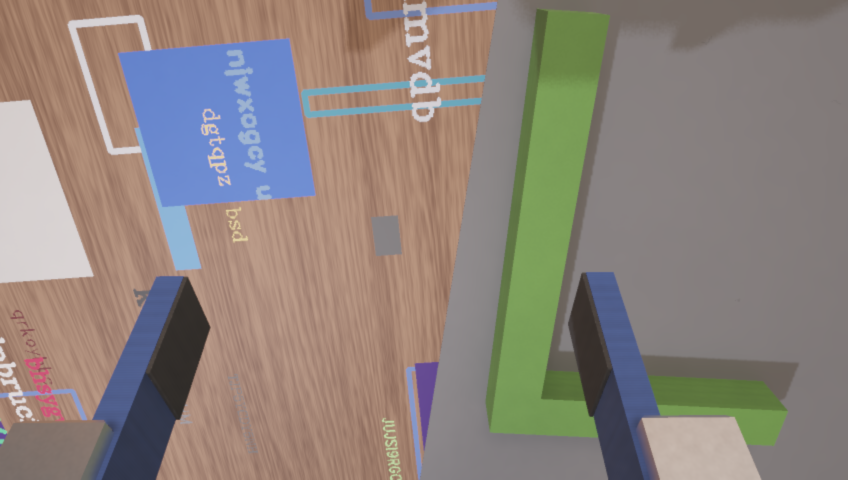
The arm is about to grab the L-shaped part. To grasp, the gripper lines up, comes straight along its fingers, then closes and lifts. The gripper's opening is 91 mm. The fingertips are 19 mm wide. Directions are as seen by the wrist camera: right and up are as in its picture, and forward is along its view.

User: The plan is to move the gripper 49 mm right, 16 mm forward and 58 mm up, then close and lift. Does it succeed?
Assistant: No.
